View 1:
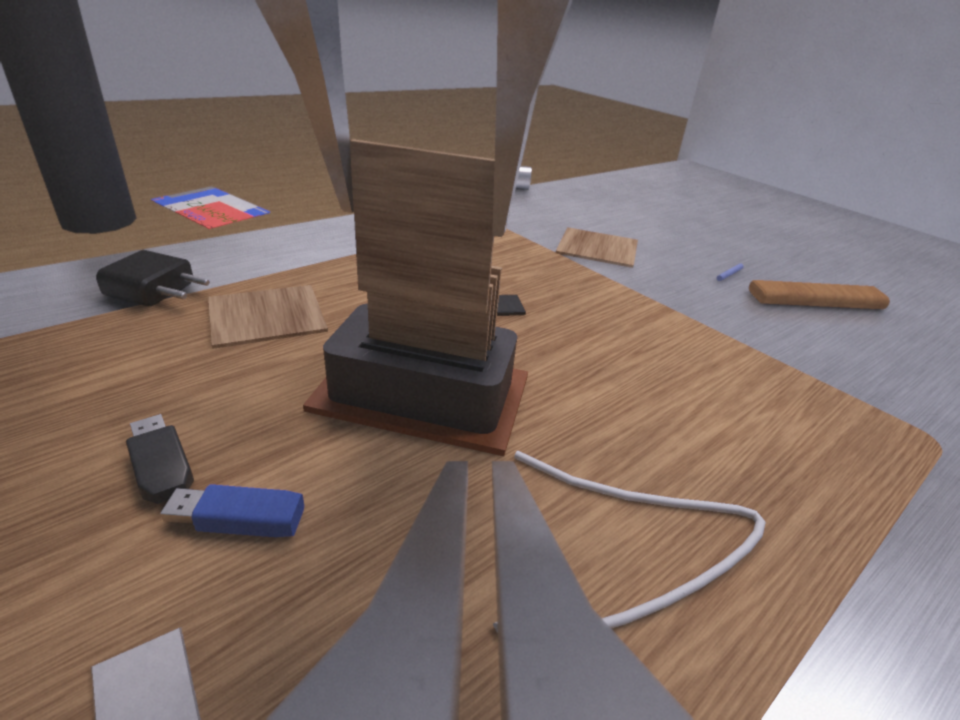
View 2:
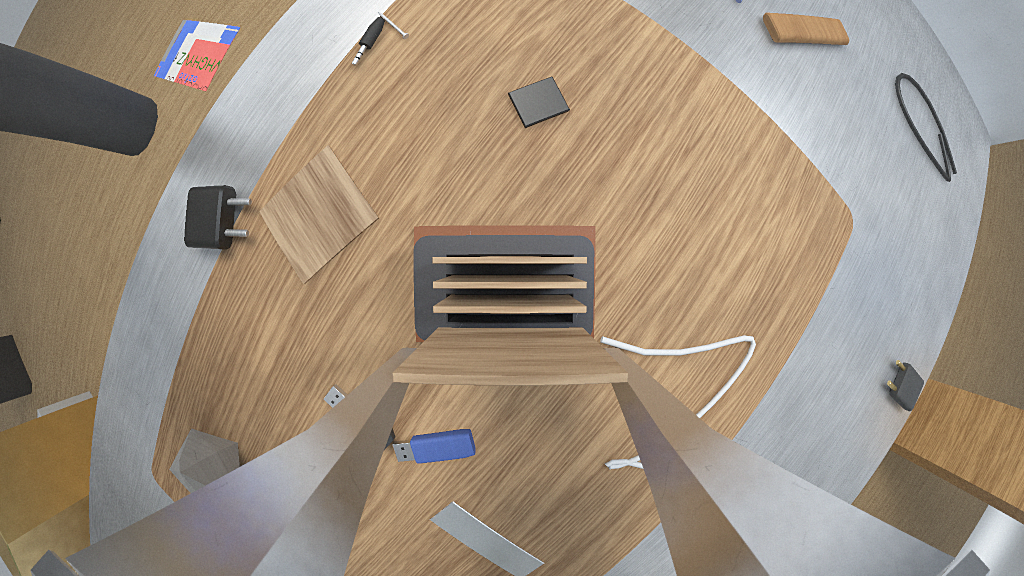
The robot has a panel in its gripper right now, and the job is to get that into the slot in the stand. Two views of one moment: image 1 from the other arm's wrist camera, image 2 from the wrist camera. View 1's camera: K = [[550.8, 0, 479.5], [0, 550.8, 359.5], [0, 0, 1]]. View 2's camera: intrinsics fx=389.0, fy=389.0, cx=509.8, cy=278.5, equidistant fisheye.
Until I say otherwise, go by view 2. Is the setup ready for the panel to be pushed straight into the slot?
Yes. It's lined up and straight, so slide it straight in.
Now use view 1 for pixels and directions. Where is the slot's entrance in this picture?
(420, 356)
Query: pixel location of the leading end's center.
(421, 300)
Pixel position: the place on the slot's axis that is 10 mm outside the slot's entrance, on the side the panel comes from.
(420, 337)
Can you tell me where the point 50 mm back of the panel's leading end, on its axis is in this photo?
(423, 179)
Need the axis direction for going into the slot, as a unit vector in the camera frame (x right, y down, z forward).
[-0.07, 0.82, 0.56]
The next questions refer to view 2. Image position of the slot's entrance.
(509, 318)
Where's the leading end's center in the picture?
(510, 331)
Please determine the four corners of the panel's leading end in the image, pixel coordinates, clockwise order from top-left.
(438, 327), (582, 327), (582, 333), (438, 333)
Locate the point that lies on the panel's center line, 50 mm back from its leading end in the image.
(510, 368)
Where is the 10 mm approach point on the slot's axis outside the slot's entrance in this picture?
(509, 322)
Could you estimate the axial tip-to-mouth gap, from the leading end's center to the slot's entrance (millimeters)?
28.3 mm
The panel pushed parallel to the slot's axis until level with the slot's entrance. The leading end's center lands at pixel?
(510, 319)
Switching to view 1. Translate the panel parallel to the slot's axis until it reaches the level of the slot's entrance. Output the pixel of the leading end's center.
(420, 357)
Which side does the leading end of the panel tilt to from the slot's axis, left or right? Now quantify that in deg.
0°
